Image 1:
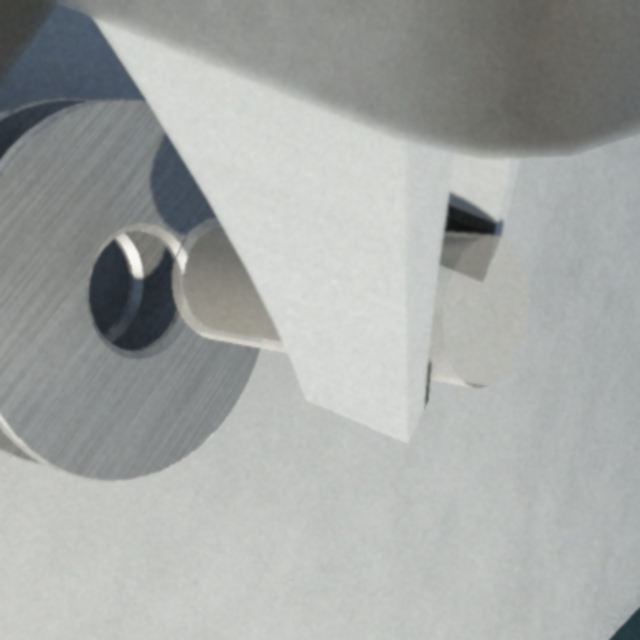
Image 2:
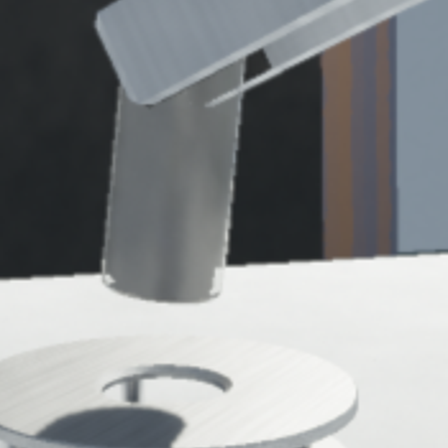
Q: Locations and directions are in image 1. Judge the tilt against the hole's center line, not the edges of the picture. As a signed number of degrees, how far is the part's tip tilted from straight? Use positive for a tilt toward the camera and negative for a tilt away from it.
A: -6°

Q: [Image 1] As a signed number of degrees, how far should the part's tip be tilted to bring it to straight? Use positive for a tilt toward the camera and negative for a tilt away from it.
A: +6°

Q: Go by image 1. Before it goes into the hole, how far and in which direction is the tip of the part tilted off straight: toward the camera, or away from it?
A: 6° away from the camera

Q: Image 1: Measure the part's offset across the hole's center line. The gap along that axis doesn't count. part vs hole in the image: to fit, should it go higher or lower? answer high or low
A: low

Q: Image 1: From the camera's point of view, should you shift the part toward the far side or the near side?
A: The near side

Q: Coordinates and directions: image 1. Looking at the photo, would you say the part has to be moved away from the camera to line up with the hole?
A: No
